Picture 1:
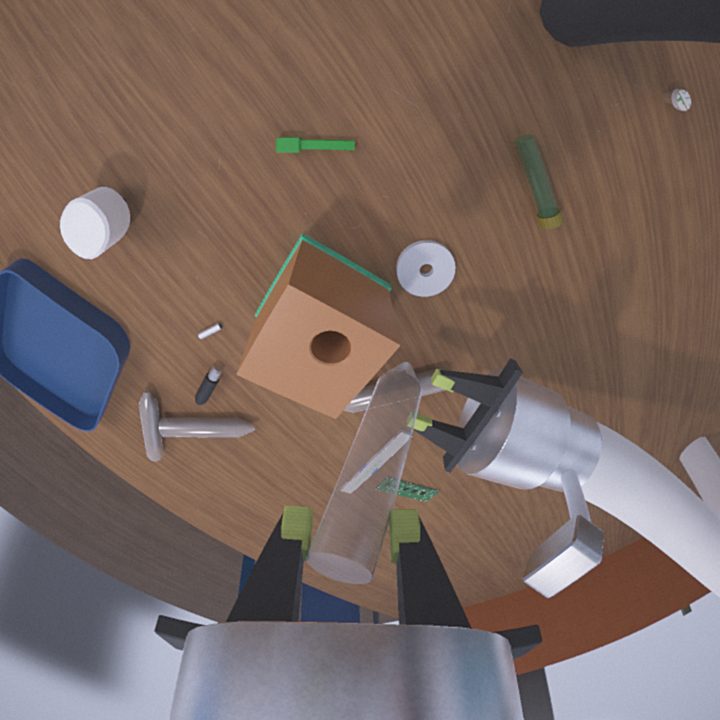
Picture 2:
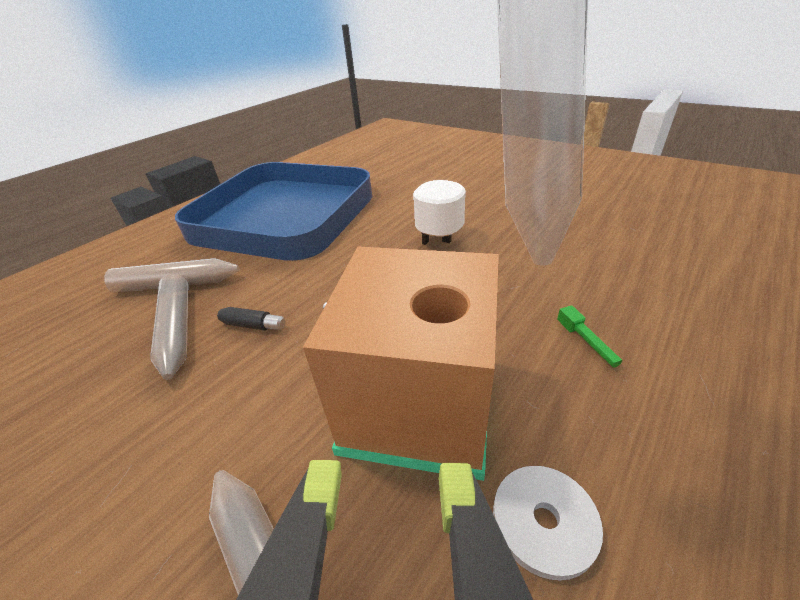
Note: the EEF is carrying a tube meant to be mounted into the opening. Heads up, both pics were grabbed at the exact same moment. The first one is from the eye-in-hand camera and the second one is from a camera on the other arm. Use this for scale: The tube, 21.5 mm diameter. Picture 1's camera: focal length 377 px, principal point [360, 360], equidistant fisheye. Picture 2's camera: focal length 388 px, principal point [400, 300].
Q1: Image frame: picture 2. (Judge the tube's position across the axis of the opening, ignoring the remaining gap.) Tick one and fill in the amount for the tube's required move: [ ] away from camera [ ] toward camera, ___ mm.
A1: Away from camera, 23.8 mm
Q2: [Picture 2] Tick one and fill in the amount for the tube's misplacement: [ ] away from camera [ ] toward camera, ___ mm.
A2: Toward camera, 23.8 mm
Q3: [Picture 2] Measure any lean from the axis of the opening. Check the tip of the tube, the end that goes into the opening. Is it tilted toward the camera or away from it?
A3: Toward the camera
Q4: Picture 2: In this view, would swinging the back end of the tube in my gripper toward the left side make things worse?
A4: Yes
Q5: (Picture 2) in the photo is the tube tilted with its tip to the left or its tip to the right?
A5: right
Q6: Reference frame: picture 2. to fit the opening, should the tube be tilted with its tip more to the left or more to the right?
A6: left
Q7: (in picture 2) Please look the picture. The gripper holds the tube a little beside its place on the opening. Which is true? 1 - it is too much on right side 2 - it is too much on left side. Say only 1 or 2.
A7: 1
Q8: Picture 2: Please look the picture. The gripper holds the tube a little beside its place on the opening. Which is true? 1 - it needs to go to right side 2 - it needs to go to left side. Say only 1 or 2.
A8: 2
